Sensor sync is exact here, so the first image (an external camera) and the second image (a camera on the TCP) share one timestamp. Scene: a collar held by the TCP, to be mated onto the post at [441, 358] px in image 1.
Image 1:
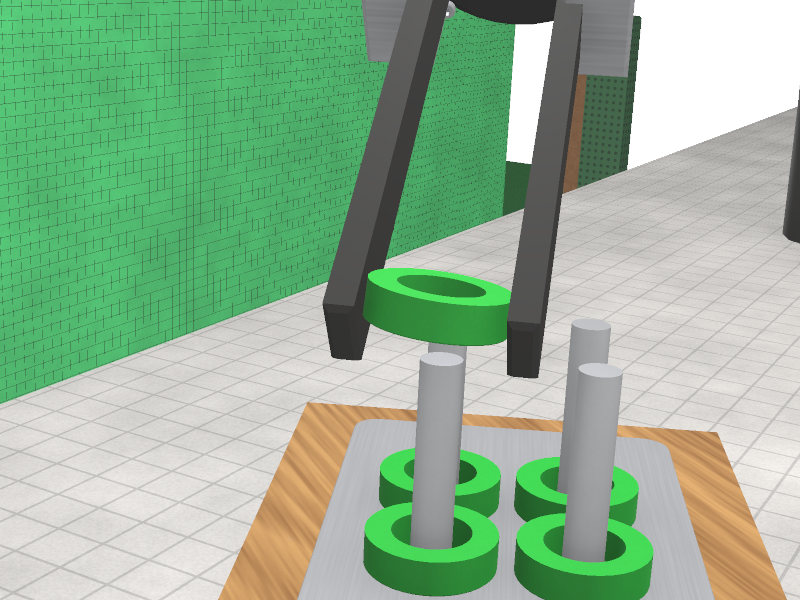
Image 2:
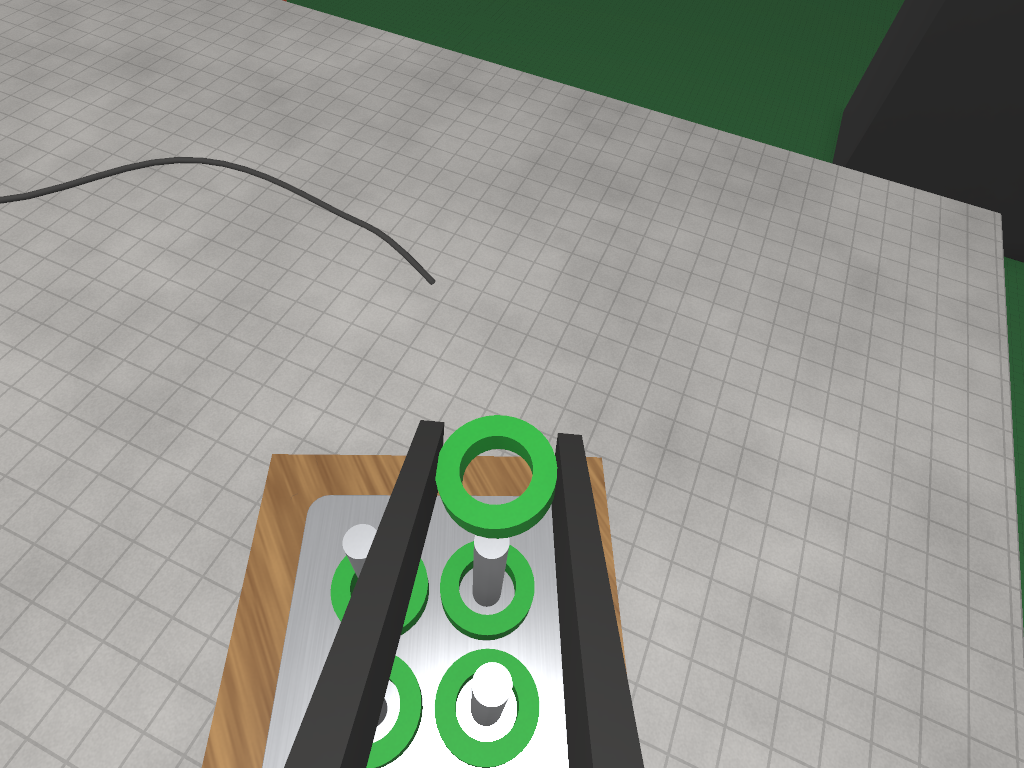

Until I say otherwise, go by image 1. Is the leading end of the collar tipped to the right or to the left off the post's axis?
Left

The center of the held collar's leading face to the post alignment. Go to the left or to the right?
Right

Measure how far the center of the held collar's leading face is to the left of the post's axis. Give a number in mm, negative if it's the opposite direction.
1.5

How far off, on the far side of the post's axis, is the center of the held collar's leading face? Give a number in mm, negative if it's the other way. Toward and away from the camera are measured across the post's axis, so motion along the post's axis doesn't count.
-10.8

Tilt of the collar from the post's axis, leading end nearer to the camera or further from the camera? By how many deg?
Nearer, 3 degrees

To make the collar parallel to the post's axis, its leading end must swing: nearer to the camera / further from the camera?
Further
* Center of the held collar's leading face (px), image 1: (435, 324)
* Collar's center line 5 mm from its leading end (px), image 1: (439, 298)
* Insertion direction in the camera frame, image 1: [-0.05, 0.96, 0.27]
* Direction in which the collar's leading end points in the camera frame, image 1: [-0.14, 0.96, 0.22]
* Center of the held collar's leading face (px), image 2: (497, 481)
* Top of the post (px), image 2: (491, 541)
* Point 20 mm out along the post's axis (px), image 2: (495, 508)
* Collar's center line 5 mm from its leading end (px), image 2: (496, 473)
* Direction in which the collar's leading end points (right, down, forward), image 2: [0.03, 0.51, 0.86]
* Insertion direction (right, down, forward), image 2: [-0.06, 0.56, 0.83]
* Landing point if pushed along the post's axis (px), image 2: (496, 498)
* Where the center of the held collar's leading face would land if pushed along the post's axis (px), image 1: (432, 376)
